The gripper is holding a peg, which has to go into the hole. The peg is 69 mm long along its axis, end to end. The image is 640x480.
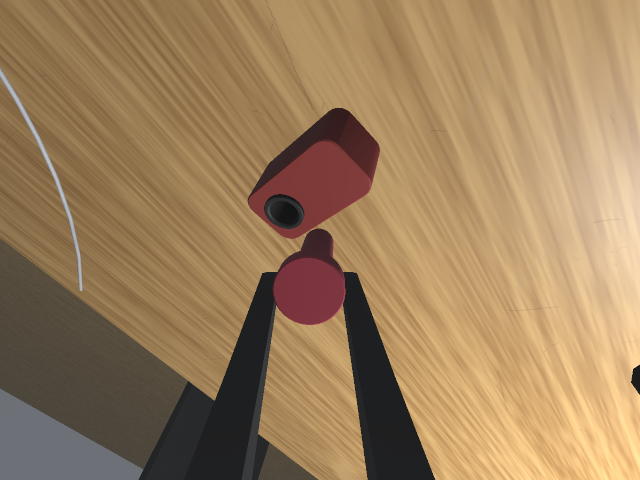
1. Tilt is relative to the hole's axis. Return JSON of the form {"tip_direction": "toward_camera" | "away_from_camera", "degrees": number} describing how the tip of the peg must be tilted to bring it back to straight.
{"tip_direction": "toward_camera", "degrees": 31.7}

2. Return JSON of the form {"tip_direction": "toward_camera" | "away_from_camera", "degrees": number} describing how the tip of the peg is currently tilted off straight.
{"tip_direction": "away_from_camera", "degrees": 31.7}

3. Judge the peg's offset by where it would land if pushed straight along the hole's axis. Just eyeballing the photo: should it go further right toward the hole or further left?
It should go further left.

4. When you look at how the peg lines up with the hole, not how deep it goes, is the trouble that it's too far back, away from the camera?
Yes

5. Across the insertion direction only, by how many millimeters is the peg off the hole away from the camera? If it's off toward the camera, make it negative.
+4 mm

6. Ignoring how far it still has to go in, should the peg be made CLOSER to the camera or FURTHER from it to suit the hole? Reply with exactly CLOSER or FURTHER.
CLOSER
